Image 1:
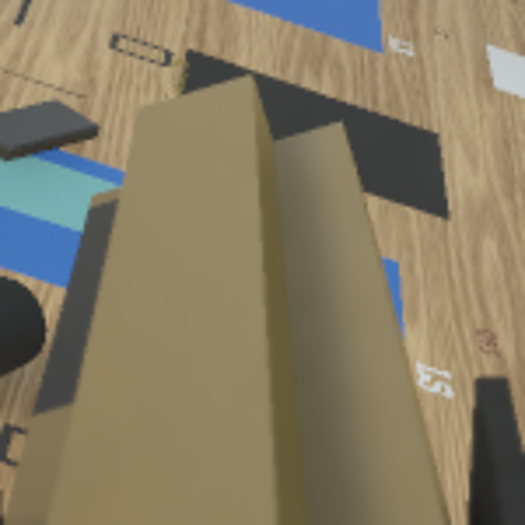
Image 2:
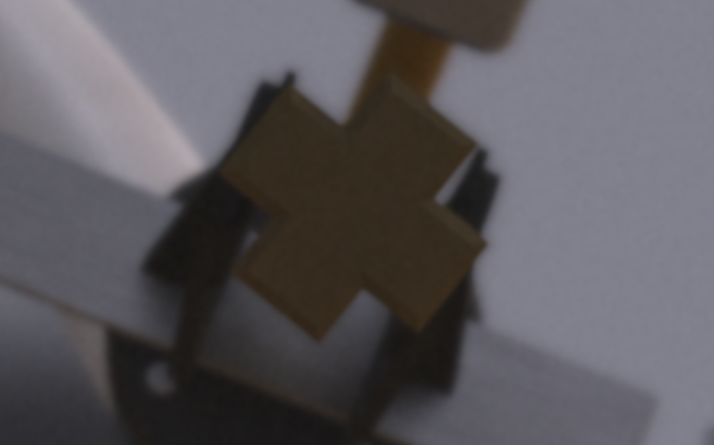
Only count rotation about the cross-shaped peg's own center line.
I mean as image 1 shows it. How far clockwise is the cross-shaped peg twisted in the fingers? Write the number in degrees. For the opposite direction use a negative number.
-17
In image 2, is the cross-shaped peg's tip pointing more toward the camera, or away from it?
toward
